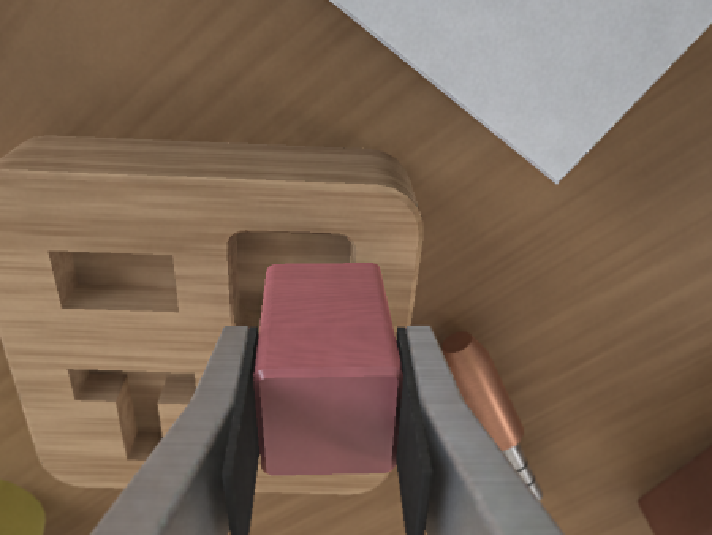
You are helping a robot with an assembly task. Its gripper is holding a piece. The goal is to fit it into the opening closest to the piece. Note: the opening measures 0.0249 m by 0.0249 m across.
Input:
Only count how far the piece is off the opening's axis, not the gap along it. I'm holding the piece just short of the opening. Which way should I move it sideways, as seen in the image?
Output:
Left.

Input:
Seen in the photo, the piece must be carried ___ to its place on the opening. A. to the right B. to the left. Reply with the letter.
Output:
B

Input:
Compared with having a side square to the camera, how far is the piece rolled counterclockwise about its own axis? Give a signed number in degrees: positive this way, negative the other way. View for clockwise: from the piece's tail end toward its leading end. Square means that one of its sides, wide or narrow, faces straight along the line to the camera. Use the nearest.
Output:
-1.9

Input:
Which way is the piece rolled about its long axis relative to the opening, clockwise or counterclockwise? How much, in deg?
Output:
Counterclockwise, 2.4°

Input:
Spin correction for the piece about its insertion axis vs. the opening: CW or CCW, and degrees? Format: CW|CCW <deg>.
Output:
CW 2.4

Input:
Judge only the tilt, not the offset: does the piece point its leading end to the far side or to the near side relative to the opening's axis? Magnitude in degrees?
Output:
Far side, 0.5°

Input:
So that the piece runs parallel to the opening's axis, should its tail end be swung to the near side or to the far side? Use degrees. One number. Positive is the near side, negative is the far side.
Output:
-0.5

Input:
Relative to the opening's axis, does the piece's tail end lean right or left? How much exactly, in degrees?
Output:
Right, 1.6°

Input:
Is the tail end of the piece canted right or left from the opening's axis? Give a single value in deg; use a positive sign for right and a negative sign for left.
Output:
+1.6

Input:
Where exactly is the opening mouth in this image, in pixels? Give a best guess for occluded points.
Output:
(291, 288)

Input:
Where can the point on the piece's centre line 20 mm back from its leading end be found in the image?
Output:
(326, 371)

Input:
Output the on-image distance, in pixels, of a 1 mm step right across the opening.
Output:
4.8

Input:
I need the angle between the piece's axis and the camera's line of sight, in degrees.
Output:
32.0°

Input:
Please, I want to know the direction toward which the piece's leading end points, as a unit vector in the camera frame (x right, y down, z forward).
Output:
[-0.03, -0.55, 0.84]

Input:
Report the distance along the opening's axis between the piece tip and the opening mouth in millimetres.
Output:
8 mm

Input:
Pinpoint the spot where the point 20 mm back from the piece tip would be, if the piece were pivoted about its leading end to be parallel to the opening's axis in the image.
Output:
(323, 372)

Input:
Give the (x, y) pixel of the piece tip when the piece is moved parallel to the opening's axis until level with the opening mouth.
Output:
(323, 290)

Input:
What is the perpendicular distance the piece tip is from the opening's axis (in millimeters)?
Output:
7 mm
